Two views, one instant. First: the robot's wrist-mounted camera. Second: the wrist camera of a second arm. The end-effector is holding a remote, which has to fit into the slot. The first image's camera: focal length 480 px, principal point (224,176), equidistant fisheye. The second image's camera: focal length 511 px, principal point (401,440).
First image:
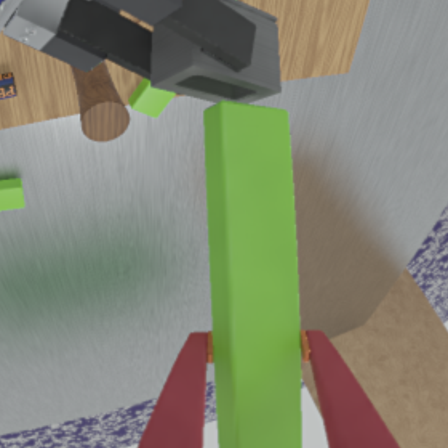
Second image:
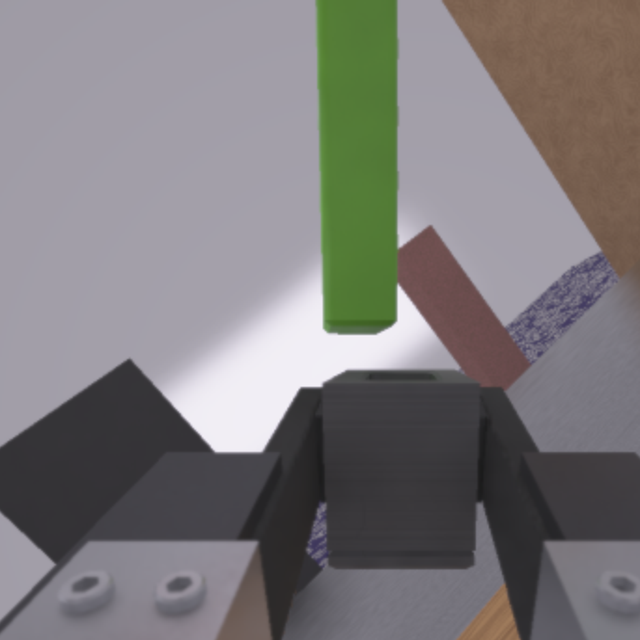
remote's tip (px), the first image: (246,109)
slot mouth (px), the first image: (217,89)
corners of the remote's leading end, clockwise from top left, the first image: (205,109), (222,100), (286,109), (267,116)
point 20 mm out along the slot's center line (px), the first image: (217,138)
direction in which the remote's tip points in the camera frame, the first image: [-0.04, -0.99, 0.13]
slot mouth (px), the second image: (401,374)
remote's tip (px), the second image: (356,331)
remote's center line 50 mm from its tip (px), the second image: (353,89)
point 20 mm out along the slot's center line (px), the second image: (401,279)
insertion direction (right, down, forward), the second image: [0.00, 0.98, 0.19]
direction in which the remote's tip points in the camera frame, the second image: [0.00, 0.99, 0.15]
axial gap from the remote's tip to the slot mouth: 9 mm
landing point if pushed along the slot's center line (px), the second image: (357,372)
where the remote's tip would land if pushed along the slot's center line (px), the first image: (245,85)
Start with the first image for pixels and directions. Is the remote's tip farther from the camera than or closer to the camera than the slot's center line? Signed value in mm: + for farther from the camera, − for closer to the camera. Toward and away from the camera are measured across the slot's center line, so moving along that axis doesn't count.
-3
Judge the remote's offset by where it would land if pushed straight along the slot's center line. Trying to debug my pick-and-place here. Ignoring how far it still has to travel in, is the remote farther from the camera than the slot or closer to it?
Closer
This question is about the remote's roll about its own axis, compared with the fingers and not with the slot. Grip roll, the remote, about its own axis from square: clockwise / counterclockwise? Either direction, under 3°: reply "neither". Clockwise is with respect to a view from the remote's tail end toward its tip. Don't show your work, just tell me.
clockwise
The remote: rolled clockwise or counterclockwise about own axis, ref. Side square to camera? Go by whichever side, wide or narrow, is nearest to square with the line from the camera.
clockwise
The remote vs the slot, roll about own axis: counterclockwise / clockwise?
counterclockwise
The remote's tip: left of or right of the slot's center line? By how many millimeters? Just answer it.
right, 11 mm
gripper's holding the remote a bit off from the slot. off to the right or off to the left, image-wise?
to the right
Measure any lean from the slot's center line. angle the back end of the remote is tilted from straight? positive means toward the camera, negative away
-1.6°
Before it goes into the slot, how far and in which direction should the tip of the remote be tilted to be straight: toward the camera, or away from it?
1.6° away from the camera
